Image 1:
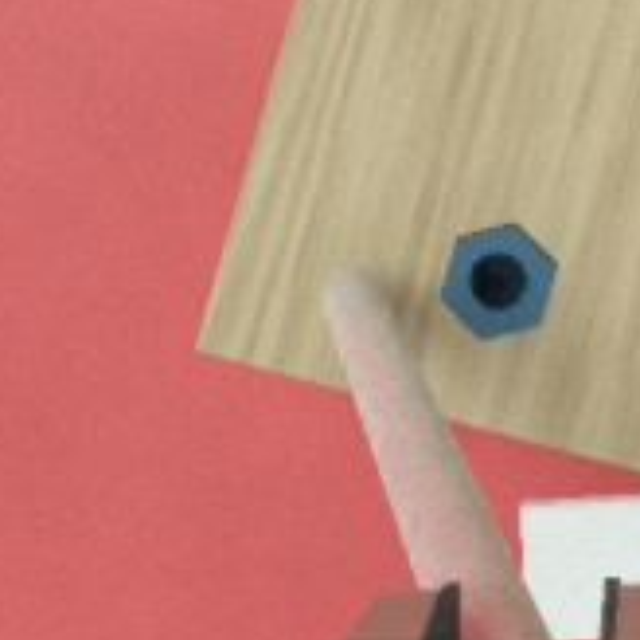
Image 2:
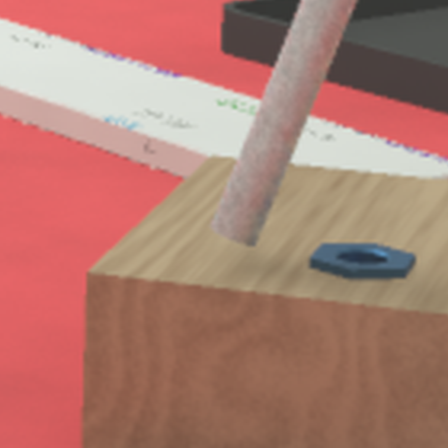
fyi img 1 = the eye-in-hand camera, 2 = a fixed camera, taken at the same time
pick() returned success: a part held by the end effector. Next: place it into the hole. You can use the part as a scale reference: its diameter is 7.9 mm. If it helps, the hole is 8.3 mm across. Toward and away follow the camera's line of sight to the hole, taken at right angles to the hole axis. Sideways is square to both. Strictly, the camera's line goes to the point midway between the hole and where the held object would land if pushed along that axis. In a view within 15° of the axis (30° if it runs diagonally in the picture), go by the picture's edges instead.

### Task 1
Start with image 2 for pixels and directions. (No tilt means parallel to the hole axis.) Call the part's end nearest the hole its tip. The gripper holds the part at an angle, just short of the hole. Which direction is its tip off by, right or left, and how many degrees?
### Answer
Left, 19.7 degrees
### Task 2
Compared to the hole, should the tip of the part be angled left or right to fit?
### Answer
Right.
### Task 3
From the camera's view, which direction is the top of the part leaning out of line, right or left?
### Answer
Right
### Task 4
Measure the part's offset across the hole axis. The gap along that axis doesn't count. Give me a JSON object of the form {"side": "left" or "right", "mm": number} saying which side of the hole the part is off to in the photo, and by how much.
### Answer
{"side": "left", "mm": 21}
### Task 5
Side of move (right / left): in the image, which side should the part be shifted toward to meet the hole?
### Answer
Right
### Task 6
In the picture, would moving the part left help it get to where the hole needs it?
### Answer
No
